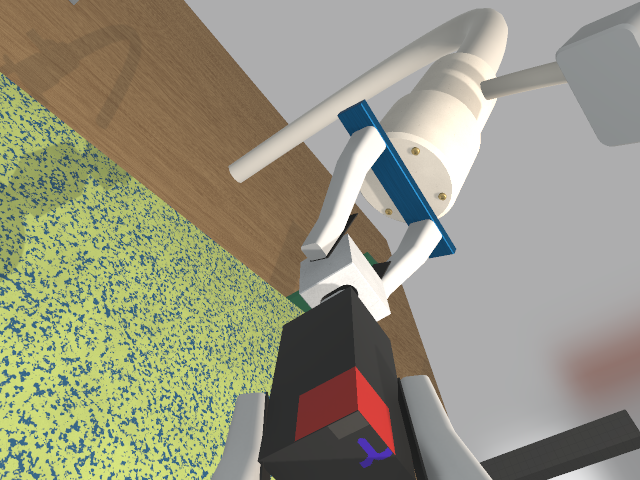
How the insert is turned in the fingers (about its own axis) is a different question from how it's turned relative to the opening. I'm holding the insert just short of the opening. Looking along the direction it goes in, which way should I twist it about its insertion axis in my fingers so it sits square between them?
Clockwise

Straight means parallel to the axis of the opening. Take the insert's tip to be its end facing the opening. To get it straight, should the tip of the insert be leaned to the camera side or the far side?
Lean it 3° to the camera side.

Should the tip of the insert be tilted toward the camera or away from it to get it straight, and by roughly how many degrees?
Toward the camera, 3°

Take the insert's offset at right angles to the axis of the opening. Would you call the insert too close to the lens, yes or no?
Yes

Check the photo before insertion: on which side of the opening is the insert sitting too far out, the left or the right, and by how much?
The left, 1.2 mm

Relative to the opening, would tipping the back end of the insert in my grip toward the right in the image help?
Yes

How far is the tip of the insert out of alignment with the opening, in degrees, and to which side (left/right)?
2 degrees, right
